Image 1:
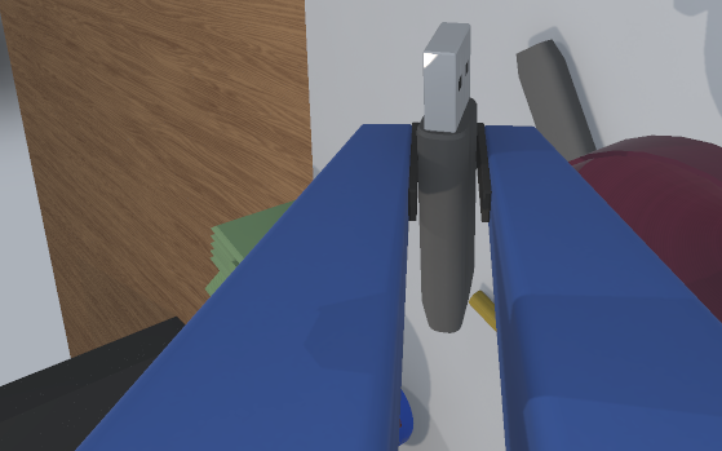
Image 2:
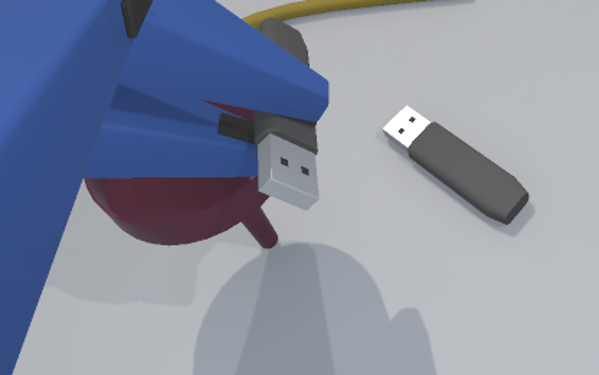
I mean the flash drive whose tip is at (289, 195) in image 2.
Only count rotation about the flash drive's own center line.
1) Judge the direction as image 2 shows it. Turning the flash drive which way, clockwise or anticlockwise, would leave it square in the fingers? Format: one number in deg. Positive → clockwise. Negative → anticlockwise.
-12
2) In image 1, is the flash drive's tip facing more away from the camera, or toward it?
toward
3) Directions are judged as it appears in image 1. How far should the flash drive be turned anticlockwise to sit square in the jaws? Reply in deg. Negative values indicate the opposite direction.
12
